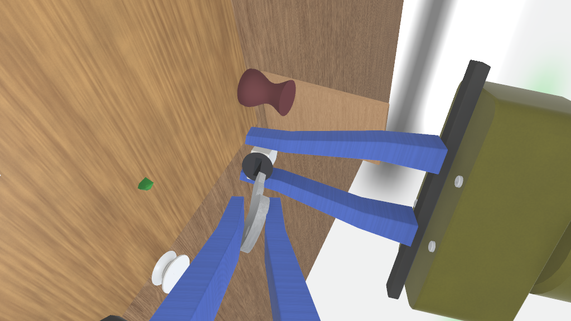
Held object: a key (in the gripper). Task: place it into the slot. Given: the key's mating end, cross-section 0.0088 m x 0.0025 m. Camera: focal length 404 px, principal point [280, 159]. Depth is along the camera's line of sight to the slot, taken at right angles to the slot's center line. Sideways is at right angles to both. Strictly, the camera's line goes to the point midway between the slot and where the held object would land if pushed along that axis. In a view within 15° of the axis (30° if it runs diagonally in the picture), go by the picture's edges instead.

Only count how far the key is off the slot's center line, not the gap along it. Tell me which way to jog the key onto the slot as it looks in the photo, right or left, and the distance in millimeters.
Left, 3 millimeters

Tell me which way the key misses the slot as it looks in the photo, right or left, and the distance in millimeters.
Right, 3 millimeters

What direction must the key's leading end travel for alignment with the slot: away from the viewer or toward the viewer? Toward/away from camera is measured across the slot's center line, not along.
Away

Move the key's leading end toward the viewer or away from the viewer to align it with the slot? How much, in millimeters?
4 mm away

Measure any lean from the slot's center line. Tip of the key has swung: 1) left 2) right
1

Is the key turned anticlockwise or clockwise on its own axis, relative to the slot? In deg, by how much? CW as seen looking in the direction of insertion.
14.1° clockwise

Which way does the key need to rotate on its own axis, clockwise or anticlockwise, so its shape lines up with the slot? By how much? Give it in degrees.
14.1° anticlockwise

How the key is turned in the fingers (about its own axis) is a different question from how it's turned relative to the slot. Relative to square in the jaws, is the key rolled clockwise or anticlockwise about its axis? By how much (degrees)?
23.0° clockwise
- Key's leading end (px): [260, 175]
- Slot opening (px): [257, 167]
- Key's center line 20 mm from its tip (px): [257, 198]
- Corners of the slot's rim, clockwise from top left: [255, 157], [262, 158], [259, 176], [252, 175]
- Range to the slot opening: 18.7 cm
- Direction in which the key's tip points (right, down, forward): [0.02, -0.41, 0.91]
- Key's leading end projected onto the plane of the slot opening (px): [267, 163]
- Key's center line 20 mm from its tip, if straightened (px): [248, 197]
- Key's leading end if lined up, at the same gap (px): [250, 178]
